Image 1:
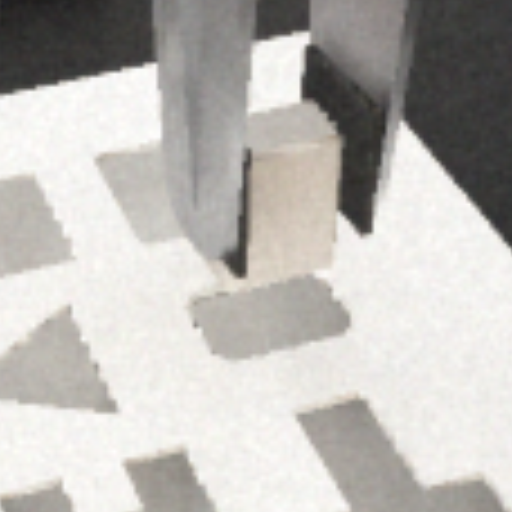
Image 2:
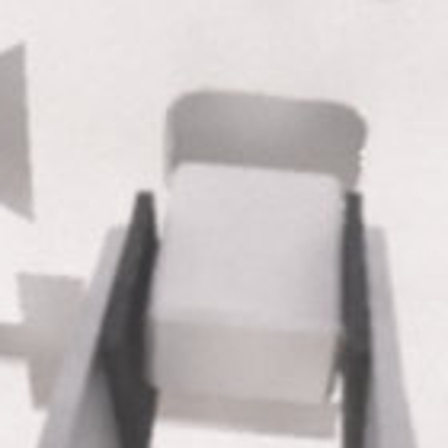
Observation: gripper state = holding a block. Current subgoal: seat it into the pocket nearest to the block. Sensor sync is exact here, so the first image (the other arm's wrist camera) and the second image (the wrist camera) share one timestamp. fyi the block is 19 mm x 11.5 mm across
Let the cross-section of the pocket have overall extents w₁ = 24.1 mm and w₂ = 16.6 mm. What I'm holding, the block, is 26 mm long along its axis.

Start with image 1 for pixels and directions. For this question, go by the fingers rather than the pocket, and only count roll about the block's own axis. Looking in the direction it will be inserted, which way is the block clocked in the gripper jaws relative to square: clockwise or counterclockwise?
Clockwise
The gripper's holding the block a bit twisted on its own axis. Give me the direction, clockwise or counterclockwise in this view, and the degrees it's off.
Clockwise, 6°
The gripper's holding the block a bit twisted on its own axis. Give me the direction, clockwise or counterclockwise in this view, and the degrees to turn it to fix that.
Counterclockwise, 6°
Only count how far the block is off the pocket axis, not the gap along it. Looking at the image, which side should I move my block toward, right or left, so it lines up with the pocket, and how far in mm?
Right, 1 mm
